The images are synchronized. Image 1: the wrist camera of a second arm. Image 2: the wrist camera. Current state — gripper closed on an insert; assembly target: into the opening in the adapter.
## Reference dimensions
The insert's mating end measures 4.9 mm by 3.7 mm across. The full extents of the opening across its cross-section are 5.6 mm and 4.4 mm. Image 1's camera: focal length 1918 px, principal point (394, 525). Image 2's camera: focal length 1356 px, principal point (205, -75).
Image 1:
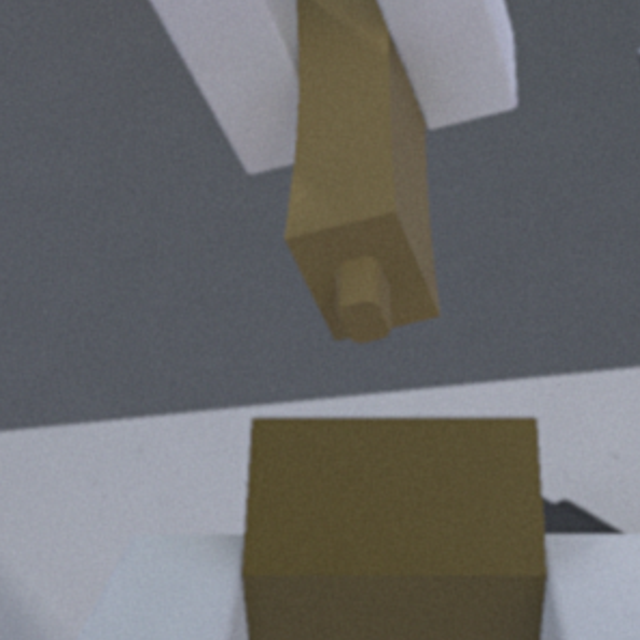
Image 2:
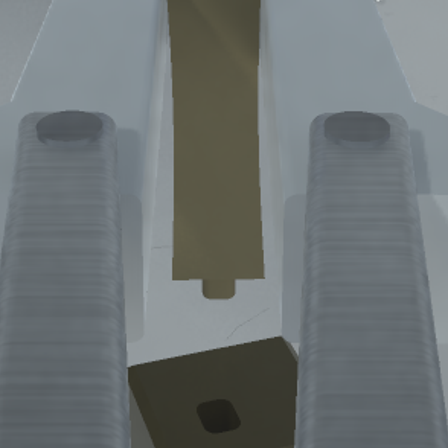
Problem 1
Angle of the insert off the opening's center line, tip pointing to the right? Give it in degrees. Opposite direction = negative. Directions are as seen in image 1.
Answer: 1
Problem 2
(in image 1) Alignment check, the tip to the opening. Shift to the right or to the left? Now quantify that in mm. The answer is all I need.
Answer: 0 mm
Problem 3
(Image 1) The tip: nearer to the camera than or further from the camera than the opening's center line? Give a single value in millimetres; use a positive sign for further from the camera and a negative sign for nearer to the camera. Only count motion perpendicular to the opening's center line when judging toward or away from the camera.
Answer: 0
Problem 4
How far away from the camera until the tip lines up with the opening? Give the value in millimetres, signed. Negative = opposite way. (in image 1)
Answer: 0
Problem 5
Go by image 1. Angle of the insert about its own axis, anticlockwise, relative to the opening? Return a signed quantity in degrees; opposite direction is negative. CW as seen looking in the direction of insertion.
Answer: -18
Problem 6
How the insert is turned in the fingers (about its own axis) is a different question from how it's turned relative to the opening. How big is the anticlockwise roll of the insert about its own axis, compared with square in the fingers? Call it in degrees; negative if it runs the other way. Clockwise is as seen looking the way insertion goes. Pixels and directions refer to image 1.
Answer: 0
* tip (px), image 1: (364, 322)
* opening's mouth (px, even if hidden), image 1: (360, 477)
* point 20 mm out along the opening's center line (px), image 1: (363, 298)
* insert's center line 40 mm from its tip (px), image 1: (362, 30)
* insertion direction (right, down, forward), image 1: [0.00, 0.78, -0.63]
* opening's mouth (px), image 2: (218, 415)
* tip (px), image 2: (218, 287)
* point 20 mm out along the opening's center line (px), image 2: (218, 266)
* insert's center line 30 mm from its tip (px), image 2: (214, 40)
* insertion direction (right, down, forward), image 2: [0.00, 0.95, 0.33]
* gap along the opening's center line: 17 mm
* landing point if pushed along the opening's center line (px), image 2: (219, 414)
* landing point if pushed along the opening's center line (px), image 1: (362, 478)
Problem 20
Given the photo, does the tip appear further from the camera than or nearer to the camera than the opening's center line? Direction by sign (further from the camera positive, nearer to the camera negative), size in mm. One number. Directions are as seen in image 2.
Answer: 0
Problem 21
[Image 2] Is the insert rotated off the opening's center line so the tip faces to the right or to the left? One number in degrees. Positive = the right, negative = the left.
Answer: 1
